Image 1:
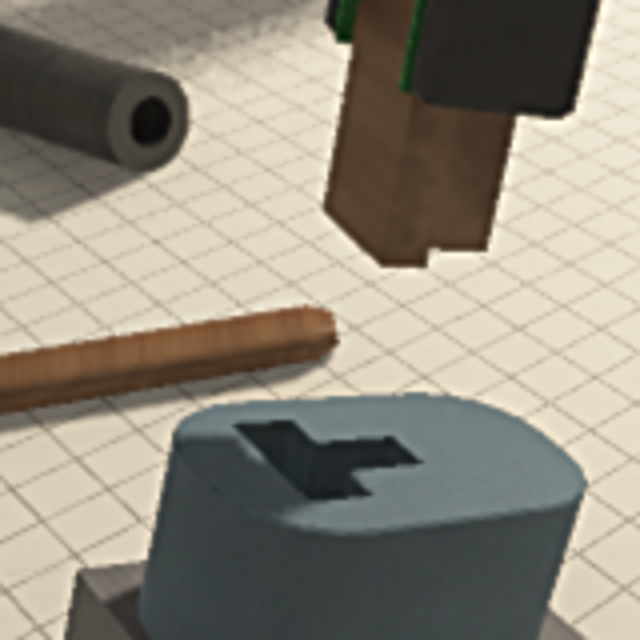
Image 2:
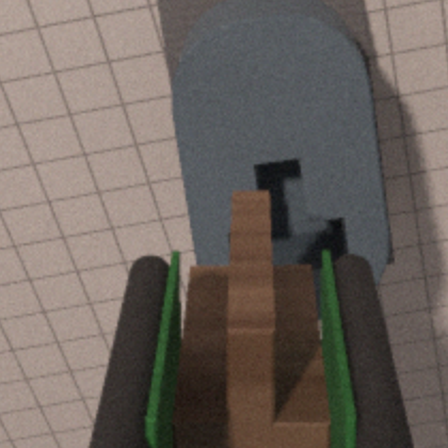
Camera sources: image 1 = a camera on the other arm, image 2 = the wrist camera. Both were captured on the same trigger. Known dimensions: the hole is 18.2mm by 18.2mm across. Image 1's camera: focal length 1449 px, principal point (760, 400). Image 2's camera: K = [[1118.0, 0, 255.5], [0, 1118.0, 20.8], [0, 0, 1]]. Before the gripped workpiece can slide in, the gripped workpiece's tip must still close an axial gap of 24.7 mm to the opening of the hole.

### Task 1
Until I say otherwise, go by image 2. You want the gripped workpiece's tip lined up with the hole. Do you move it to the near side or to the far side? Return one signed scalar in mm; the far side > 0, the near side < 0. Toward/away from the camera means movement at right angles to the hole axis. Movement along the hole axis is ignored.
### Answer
5.5
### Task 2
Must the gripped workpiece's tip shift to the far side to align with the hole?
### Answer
yes
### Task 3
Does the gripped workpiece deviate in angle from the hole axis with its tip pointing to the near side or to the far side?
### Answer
near side
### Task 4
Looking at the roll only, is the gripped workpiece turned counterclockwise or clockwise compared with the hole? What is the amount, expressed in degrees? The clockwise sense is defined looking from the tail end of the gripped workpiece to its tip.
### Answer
clockwise, 8°
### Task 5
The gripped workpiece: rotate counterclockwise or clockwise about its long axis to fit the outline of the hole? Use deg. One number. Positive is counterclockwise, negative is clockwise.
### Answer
8
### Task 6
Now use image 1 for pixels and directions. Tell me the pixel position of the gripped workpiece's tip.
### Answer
(415, 243)
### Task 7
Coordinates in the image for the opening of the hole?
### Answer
(341, 455)
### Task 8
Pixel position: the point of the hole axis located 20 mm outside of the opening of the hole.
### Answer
(381, 296)
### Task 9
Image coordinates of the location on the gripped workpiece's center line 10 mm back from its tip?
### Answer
(432, 159)
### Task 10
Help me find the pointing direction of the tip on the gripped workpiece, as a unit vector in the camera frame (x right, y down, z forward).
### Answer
[-0.28, 0.89, 0.36]
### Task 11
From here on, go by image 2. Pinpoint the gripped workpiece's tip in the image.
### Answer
(250, 247)
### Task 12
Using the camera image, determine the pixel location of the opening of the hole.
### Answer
(284, 217)
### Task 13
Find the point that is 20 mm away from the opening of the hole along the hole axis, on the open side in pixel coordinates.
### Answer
(289, 270)
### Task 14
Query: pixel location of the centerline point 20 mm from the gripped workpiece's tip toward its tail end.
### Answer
(251, 322)
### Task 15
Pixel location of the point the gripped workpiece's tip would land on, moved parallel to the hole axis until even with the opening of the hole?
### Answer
(250, 185)
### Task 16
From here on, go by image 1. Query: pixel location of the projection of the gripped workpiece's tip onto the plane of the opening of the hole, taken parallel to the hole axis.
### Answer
(366, 434)
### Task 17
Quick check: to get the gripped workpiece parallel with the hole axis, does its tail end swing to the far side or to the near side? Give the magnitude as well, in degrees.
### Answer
far side, 1°
